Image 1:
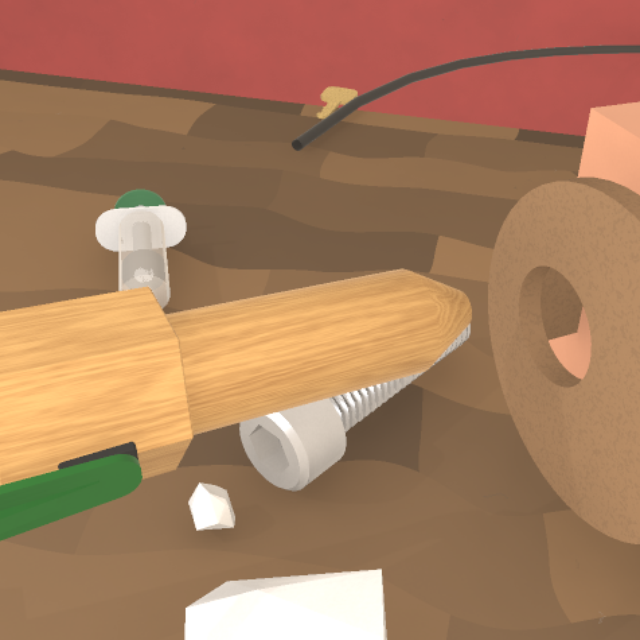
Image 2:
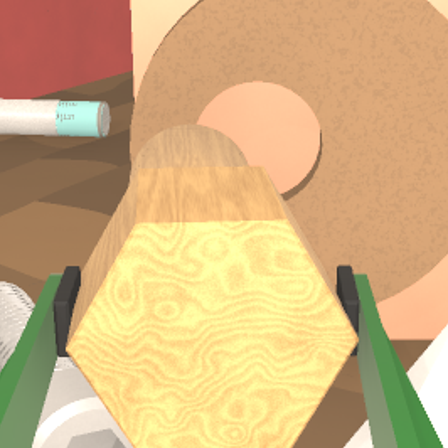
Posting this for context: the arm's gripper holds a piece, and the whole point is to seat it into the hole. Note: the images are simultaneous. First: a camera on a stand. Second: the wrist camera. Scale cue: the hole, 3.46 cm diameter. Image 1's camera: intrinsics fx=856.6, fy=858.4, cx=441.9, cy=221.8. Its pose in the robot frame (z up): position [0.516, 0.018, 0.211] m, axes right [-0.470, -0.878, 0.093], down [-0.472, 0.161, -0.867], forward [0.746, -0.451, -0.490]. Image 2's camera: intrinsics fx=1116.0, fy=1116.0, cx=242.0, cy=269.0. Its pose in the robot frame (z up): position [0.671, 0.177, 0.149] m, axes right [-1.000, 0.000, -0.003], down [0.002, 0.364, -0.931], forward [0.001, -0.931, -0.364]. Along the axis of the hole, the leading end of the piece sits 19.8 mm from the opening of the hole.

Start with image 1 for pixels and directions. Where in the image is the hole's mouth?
[552, 326]
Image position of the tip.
[461, 308]
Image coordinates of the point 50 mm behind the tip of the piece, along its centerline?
[300, 346]
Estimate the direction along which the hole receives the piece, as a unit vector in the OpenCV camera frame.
[0.88, -0.16, 0.45]
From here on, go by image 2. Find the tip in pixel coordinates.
[188, 169]
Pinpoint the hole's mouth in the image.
[257, 145]
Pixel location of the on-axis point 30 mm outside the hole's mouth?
[259, 178]
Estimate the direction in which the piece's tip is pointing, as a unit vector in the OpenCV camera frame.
[-0.08, -0.30, 0.95]
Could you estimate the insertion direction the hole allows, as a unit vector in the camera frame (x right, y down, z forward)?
[0.00, -0.36, 0.93]
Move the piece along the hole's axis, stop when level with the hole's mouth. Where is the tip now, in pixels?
[191, 148]
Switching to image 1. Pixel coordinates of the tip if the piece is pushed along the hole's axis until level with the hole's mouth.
[518, 295]
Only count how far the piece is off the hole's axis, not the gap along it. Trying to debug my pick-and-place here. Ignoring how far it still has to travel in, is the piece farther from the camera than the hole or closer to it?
Farther
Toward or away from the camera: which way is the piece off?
Away from the camera
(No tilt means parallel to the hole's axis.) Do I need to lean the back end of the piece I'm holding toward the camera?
No.
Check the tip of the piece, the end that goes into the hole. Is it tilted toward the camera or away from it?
Away from it
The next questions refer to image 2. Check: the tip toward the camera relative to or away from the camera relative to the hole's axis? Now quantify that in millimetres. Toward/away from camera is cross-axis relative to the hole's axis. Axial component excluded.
Away, 1.8 mm
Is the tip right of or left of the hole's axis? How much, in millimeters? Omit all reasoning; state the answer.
Left, 17.5 mm
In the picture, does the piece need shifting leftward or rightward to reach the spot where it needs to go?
It needs shifting rightward.
